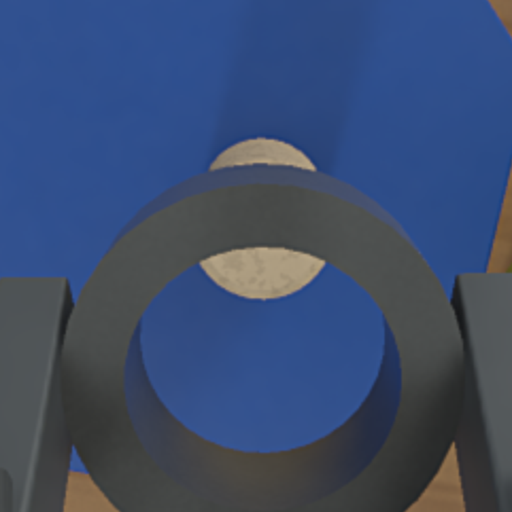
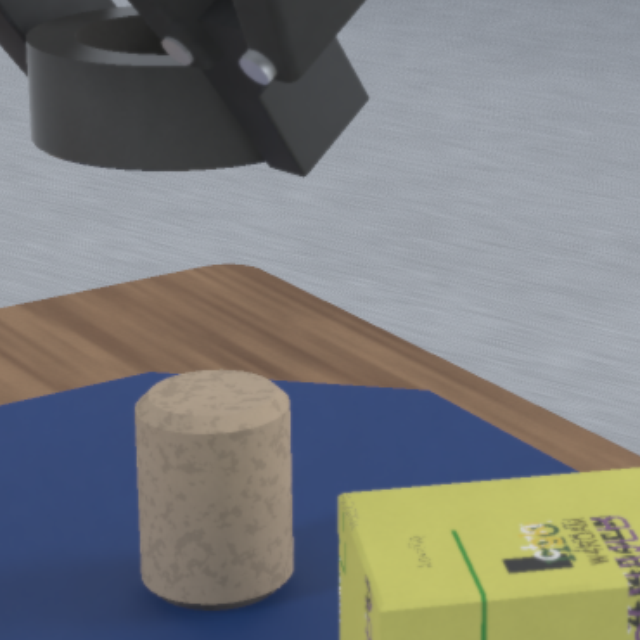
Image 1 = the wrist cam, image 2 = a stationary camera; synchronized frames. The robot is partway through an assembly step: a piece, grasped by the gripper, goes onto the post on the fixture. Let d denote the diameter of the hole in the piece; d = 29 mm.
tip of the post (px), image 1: [262, 232]
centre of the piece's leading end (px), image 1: [262, 338]
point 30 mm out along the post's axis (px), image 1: [262, 282]
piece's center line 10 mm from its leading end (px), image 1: [262, 367]
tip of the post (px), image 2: [212, 392]
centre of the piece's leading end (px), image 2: [182, 132]
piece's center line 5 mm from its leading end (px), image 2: [181, 98]
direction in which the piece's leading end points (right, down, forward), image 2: [-0.01, 0.96, 0.27]
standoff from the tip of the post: 40.8 mm
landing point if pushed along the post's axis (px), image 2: [191, 398]
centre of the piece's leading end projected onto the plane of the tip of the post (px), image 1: [261, 256]
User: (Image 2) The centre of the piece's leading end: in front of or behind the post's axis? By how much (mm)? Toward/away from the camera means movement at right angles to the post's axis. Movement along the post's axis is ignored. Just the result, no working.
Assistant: in front, 2.3 mm
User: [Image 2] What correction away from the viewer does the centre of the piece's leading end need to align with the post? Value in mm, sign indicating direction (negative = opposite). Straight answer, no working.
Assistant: 2.3
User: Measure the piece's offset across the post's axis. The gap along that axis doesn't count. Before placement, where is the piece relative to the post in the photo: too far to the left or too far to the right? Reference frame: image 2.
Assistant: It's too far to the left.
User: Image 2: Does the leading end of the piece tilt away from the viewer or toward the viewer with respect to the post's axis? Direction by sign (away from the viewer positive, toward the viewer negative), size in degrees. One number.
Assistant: 0
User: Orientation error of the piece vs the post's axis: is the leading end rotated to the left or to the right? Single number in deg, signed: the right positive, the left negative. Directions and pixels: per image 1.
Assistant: 0
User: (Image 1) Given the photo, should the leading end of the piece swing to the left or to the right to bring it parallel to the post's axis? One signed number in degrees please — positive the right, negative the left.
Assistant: 0
